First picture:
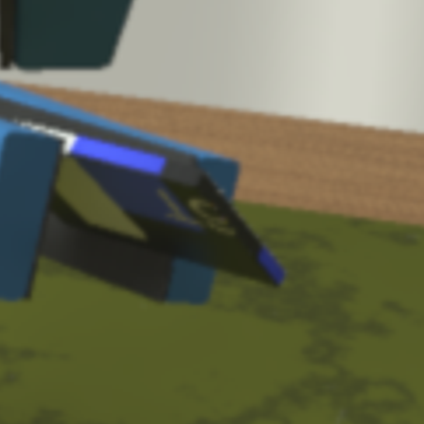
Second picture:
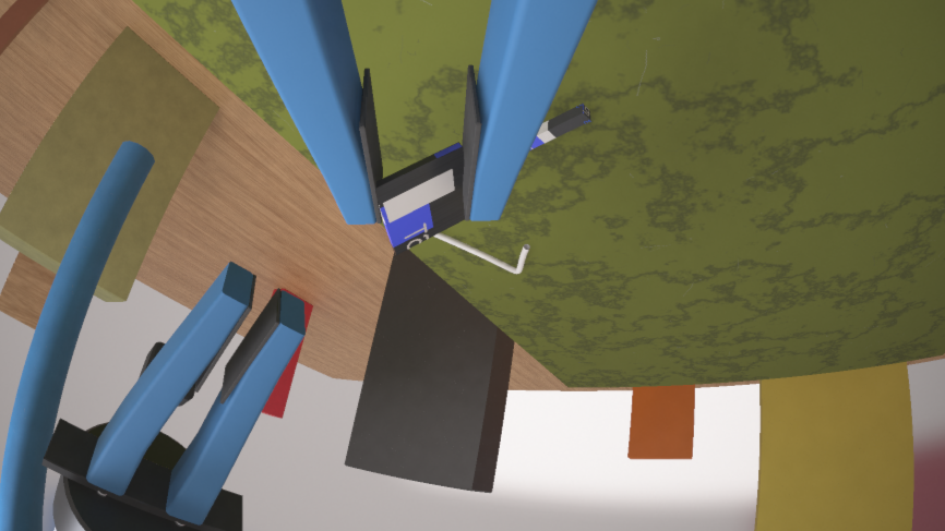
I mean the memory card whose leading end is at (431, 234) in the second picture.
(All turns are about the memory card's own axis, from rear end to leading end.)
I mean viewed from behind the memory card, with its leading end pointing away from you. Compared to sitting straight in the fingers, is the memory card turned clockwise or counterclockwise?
counterclockwise
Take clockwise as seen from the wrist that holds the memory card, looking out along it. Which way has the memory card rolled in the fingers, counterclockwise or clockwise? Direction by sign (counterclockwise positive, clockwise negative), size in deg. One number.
27
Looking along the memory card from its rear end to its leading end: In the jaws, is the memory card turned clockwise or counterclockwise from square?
counterclockwise
